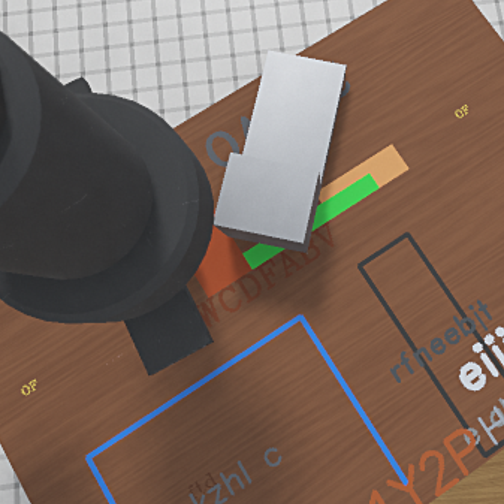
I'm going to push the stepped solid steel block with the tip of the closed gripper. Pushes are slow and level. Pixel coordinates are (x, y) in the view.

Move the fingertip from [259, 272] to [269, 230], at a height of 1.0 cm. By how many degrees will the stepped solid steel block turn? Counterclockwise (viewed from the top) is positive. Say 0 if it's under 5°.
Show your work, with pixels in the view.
In the view, it goes mostly up.
The center of mass is at [280, 169].
The push's line passes through the center of mass.
Pushing up, through the center of mass, slides it with almost no turn.
Answer: 0
